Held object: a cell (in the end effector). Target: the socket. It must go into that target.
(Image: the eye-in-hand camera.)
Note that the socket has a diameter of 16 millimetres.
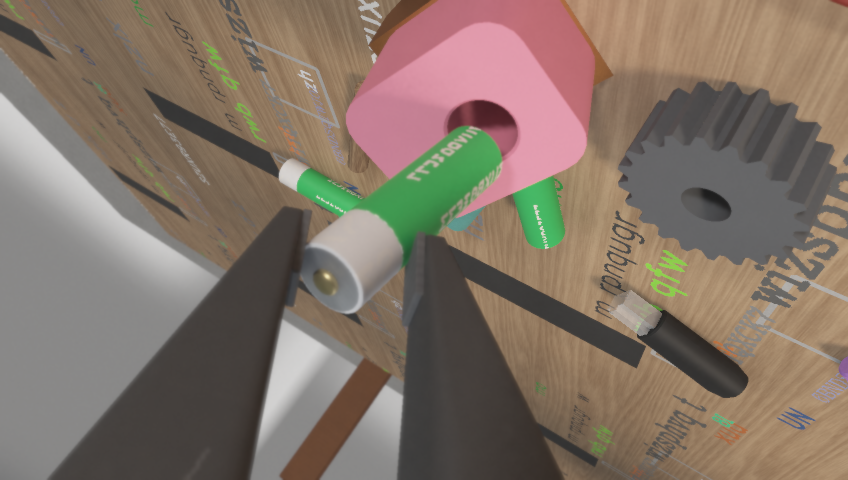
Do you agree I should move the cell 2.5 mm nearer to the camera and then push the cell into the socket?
Not yet. Swing the cell's tail end 20° to the right and 2° further from the camera, pivoting on its tip. Then make that move, and push it straight in.

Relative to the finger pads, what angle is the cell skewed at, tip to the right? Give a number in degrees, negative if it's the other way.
33

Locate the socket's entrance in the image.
(481, 133)

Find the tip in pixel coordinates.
(474, 155)

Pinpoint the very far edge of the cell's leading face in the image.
(466, 180)

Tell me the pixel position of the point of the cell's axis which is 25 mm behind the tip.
(410, 209)

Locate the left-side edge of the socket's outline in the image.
(447, 122)

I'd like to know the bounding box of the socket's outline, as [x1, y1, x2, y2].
[446, 101, 517, 161]

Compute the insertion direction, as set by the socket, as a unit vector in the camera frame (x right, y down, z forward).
[0.23, -0.67, 0.70]

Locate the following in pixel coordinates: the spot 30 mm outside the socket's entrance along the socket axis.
(454, 221)

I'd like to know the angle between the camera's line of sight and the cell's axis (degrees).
40

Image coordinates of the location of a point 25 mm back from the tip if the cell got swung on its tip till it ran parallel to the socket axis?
(450, 231)

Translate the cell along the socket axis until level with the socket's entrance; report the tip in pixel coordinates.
(478, 141)
